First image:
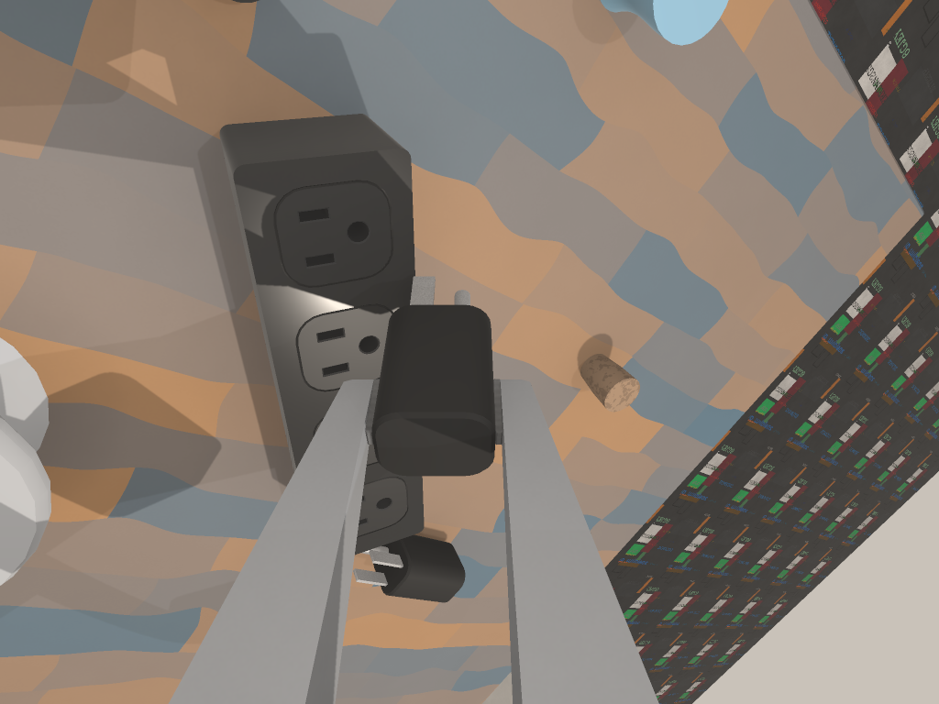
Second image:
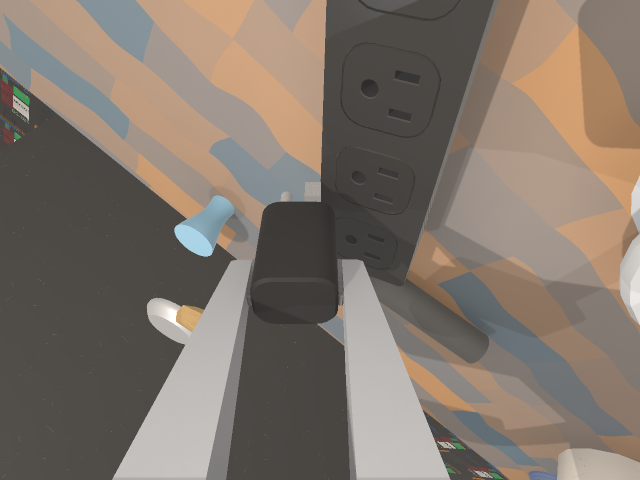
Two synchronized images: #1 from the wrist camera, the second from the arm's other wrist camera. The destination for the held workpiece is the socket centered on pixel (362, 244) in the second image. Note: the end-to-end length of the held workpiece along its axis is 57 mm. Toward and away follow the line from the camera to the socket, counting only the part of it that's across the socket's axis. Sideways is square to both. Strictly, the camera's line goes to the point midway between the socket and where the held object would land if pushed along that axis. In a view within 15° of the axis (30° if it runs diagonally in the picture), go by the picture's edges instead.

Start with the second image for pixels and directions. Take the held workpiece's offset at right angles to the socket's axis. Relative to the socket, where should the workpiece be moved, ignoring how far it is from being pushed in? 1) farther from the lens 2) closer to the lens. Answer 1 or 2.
1
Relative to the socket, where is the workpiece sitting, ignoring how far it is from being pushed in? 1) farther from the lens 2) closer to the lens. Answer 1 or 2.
2
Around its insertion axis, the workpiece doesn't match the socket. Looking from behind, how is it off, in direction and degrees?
Counter-clockwise by 2.8°
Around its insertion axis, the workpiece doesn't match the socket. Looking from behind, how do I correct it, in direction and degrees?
Clockwise by 2.8°
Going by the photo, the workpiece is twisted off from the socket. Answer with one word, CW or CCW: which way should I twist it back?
CW
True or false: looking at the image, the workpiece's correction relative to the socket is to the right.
True
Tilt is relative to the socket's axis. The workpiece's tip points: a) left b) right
a
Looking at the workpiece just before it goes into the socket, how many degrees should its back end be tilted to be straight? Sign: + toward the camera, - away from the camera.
-14.7°
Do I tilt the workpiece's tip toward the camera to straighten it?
Yes.
